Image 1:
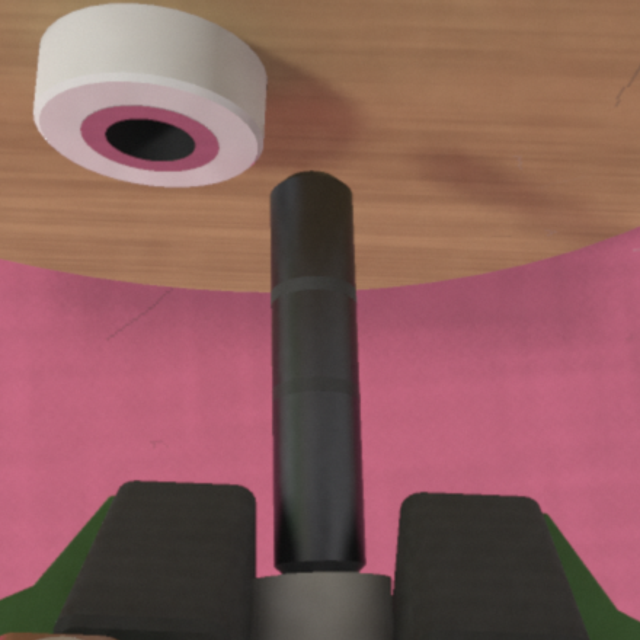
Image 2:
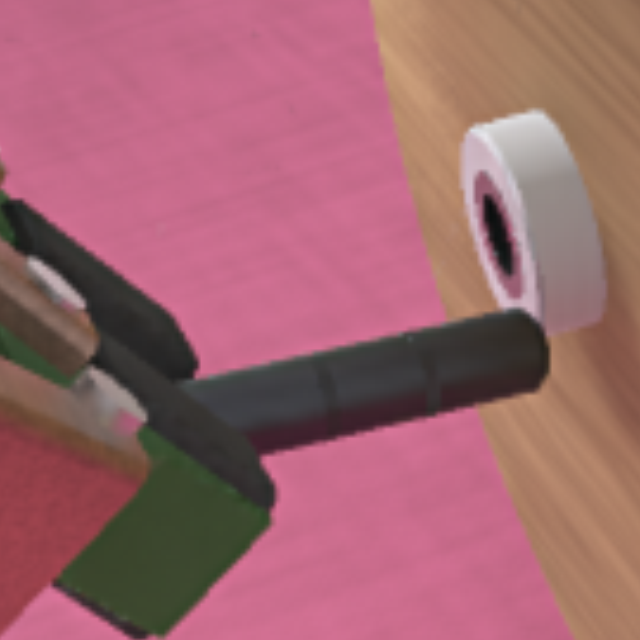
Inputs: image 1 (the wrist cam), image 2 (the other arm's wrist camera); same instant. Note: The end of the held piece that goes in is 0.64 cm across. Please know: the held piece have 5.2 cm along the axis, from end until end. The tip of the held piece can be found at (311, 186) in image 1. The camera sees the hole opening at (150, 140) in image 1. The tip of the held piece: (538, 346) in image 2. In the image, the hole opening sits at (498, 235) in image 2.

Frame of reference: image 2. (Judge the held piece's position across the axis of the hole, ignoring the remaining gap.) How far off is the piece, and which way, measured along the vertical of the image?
8.6 mm toward the bottom
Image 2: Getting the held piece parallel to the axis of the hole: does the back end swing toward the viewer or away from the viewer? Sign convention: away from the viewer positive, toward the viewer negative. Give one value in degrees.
6
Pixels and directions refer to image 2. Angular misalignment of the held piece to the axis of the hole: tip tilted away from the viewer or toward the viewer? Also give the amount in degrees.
away, 6°
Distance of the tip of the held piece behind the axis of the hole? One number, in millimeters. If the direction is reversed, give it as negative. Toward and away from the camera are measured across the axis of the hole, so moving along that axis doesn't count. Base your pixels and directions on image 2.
-8.7
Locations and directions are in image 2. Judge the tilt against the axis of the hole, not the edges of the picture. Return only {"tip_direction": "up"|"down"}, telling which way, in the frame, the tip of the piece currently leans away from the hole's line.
{"tip_direction": "down"}
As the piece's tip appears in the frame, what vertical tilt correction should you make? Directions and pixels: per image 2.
Tip tilted up
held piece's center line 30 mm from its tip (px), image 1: (320, 579)
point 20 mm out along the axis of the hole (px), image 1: (130, 406)
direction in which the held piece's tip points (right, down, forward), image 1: [-0.02, -0.97, 0.25]
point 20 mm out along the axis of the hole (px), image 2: (243, 307)
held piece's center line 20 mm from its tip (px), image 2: (277, 406)
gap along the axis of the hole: 1.7 mm
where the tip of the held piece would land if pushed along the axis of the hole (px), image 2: (560, 340)
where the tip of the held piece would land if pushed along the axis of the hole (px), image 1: (311, 165)
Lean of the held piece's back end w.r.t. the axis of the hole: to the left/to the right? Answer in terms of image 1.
right
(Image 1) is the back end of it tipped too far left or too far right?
right
